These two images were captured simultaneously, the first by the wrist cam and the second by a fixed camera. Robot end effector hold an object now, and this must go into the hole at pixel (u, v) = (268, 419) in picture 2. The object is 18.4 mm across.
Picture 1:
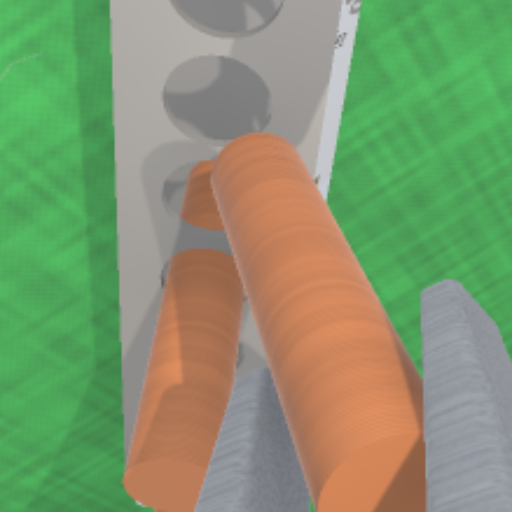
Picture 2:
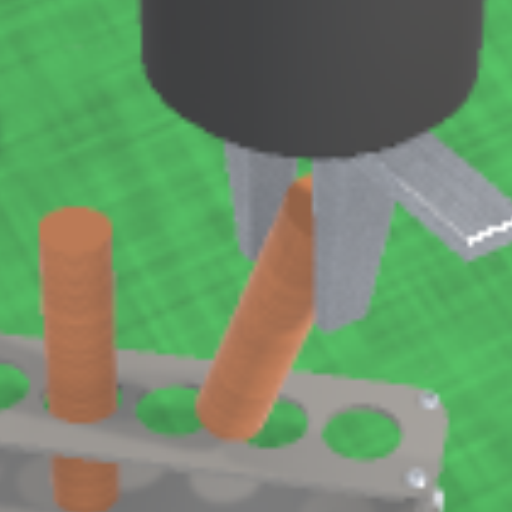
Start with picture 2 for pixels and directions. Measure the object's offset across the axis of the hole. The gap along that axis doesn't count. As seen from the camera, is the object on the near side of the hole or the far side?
near

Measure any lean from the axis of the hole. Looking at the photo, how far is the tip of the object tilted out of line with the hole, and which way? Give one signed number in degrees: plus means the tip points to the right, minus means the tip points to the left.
-13°

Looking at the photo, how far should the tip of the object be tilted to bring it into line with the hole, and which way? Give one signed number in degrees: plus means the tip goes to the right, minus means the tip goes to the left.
13°

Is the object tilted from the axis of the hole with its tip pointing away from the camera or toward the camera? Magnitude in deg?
Away, 16°

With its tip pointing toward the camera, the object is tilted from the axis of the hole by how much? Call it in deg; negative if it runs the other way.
-16
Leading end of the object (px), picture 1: x=258, y=176
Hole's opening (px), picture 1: x=217, y=103
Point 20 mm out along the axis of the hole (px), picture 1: x=205, y=165
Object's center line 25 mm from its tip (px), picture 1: x=283, y=235
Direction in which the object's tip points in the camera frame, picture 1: [-0.26, -0.51, 0.82]
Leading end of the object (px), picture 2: x=230, y=410
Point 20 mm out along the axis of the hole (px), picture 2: x=270, y=362
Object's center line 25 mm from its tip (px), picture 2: x=253, y=359
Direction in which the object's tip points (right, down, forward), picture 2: [-0.28, 0.49, 0.82]
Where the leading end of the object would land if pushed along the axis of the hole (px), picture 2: x=230, y=440
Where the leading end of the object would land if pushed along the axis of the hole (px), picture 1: x=262, y=144

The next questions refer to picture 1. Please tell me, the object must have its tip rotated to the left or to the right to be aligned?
To the right.

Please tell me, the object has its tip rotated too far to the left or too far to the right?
Too far to the left.

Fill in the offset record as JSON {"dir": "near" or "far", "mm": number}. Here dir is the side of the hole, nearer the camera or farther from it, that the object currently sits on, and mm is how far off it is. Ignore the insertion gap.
{"dir": "far", "mm": 8}

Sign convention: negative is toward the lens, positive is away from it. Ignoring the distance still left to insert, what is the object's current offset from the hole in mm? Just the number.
8
